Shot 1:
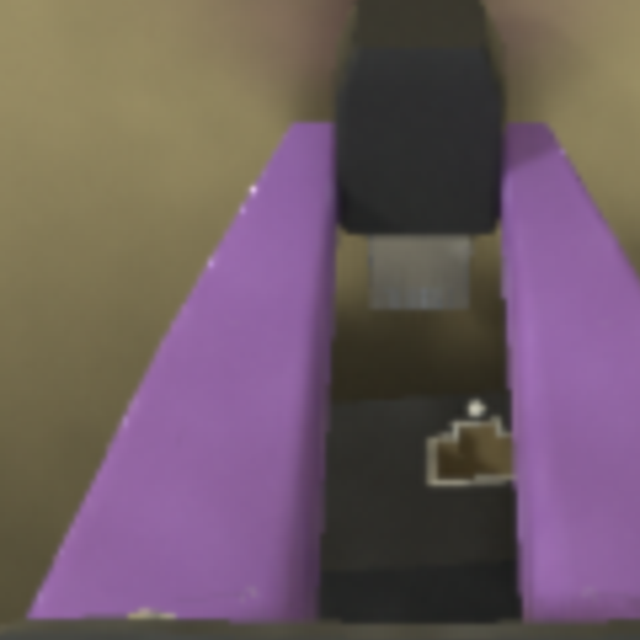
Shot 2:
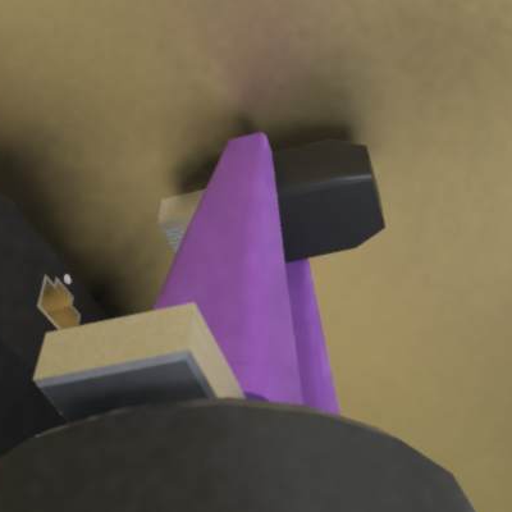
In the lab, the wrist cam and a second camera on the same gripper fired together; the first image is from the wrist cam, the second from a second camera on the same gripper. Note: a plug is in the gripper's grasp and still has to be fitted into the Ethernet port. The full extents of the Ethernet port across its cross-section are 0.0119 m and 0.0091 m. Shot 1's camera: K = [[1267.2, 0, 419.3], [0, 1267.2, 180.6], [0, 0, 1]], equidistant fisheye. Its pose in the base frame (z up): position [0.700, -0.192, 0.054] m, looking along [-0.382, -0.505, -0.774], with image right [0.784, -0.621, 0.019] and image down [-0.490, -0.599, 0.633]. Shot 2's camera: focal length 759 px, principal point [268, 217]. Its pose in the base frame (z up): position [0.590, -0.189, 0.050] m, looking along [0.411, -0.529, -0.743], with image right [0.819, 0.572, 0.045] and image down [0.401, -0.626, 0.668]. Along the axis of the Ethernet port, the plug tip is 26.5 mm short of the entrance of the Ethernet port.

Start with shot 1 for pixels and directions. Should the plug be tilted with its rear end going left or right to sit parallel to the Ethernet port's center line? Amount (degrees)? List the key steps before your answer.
Tip at [419, 291]
30 mm back along its center line: [419, 94]
If it were straight, that would be at [397, 88]
The difference has a component of 21.7 px right
At about 9.47 px/mm, that's 21.7 / 9.47 = 2.3 mm
Its rear end leans asin(2.3 / 30) = 4° that way, so its tip points left
So: 4° left

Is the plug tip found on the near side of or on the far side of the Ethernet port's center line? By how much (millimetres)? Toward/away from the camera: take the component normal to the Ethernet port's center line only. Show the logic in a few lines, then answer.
Shot 1: tip at [419, 291], Ethernet port at [479, 458]
Shot 2: tip at [170, 233], Ethernet port at [59, 311]
Let g be the gap along the axis, d the offset away from shot 1's camera, and s the offset to the right in shot 1
s ≈ -5.5 mm
In shot 1 it looks 20.6 mm out along the axis: 0.62 g + 0.79 d + 0.02 s = 20.6
In shot 2 it looks 23.3 mm out along the axis: 0.88 g + 0.34 d + 0.34 s = 23.3
Solving: g = 26.5 mm, d = 5.4 mm
So: 5.4 mm to the far side

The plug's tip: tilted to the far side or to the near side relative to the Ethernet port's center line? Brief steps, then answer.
Tip at [419, 291]
30 mm back along its center line: [419, 94]
If it were straight, that would be at [397, 88]
The difference has a component of 7.2 px to the near side
At about 5.45 px/mm, that's 7.2 / 5.45 = 1.3 mm
Its rear end leans asin(1.3 / 30) = 2° that way, so its tip points to the far side
So: far side

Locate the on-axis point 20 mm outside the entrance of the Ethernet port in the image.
[471, 356]

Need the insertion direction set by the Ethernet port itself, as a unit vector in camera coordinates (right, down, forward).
[0.08, 0.77, 0.63]

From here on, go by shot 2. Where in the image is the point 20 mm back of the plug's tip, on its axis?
[271, 210]

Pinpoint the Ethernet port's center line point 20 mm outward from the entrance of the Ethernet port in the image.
[151, 282]

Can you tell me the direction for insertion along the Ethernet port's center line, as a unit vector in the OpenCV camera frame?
[-0.93, 0.30, 0.21]

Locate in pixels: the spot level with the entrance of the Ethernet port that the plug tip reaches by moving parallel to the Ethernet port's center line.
[48, 272]

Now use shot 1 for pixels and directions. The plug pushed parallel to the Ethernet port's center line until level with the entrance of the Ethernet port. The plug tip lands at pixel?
[435, 429]
